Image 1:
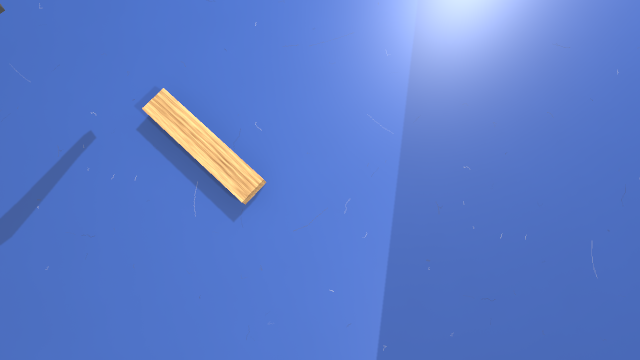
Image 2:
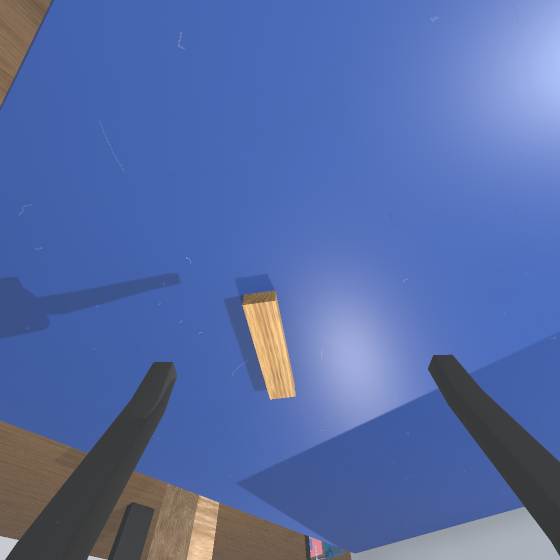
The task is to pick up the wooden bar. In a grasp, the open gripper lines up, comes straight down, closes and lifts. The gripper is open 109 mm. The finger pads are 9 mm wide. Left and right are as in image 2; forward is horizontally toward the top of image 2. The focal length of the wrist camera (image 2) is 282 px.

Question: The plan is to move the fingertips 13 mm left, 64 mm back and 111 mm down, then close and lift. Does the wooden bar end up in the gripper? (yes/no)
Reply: yes

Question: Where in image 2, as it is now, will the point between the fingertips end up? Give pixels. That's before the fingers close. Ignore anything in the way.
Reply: (274, 314)

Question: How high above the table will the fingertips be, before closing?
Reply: 10 mm

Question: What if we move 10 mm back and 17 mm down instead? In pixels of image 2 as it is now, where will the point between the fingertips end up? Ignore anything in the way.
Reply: (299, 351)

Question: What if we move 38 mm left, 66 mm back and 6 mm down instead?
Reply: (230, 436)

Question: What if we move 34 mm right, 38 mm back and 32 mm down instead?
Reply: (353, 365)

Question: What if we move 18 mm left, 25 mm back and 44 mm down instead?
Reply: (265, 336)

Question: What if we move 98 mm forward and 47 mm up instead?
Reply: (390, 71)

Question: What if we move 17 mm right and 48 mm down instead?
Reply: (325, 298)

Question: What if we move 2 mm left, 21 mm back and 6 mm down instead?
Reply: (295, 385)

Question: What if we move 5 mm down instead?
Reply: (302, 355)
